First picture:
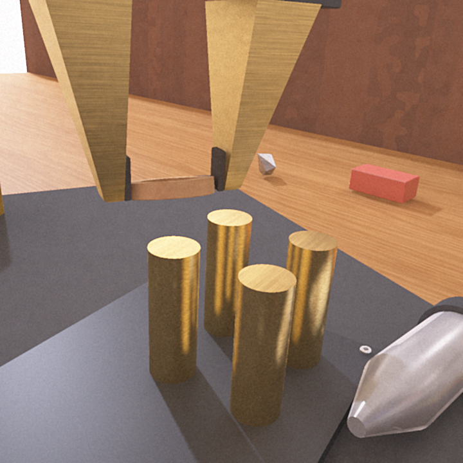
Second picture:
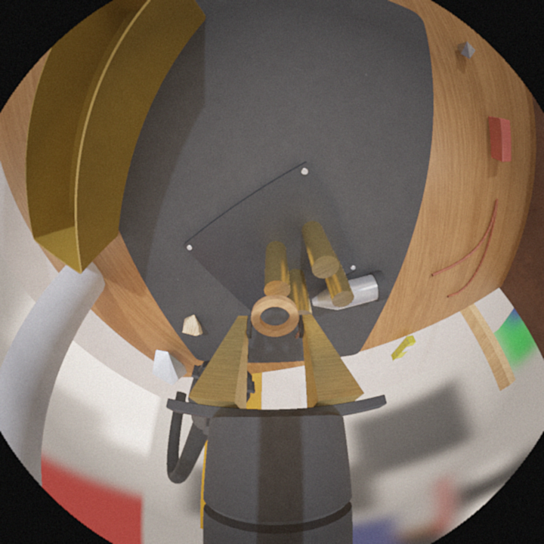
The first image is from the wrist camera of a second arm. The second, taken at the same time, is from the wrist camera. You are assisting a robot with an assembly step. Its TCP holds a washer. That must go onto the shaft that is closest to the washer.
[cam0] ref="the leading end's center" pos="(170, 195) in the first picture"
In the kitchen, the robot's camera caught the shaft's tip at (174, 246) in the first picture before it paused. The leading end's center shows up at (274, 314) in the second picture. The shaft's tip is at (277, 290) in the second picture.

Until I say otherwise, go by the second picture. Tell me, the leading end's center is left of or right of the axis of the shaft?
left
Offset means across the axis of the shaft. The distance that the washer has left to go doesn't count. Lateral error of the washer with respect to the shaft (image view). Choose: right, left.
Left
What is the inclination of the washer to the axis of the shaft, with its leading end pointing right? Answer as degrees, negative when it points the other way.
-0.2
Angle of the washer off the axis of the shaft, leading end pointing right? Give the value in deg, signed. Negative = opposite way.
-0.2
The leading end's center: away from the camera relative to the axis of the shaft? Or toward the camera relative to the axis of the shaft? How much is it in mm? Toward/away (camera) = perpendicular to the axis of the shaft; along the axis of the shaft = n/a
1.8 mm away
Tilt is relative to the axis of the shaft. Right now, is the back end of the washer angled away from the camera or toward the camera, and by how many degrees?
Toward the camera, 14.8 degrees
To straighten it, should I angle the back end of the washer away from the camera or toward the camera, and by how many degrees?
Away from the camera, 14.8 degrees
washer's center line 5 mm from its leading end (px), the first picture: (169, 180)
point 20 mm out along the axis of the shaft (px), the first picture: (174, 194)
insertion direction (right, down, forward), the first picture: [-0.05, 0.92, 0.39]
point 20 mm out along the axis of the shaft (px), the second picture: (278, 311)
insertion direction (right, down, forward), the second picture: [0.00, -0.63, 0.78]
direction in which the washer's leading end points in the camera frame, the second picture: [0.00, -0.41, 0.91]
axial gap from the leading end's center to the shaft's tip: 20.6 mm
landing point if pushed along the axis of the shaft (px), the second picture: (274, 292)
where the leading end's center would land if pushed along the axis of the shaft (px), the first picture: (170, 249)
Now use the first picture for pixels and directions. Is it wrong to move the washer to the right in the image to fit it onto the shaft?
No
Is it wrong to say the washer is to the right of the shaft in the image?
Yes
